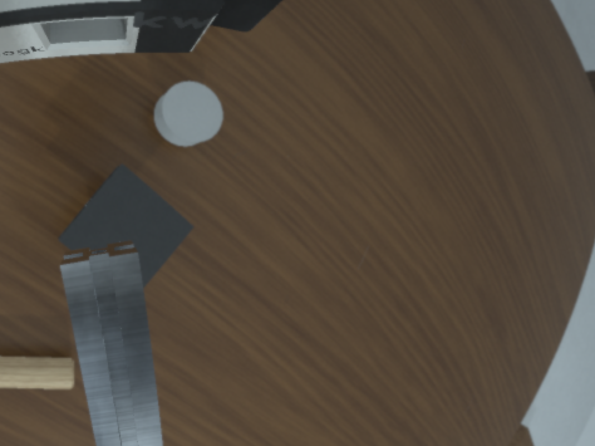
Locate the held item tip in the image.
[98, 251]
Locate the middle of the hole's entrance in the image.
[86, 34]
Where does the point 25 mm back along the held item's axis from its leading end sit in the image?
[124, 408]
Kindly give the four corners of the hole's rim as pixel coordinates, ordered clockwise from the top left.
[38, 25], [128, 19], [126, 44], [50, 48]
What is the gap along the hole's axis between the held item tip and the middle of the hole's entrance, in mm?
29.4 mm
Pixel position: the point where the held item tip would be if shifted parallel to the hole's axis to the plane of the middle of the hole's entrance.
[87, 39]
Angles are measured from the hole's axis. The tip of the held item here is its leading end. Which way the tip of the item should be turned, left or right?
It should be turned to the right.
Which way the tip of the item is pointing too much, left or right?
It points too much to the left.
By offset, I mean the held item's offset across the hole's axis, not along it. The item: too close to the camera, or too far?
Too far
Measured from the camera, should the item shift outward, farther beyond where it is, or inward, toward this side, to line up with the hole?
Inward
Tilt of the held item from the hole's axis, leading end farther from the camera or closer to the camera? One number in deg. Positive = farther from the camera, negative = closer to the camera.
1
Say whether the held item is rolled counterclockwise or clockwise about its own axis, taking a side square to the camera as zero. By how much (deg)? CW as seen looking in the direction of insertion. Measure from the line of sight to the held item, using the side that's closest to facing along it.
Counterclockwise, 1 degree
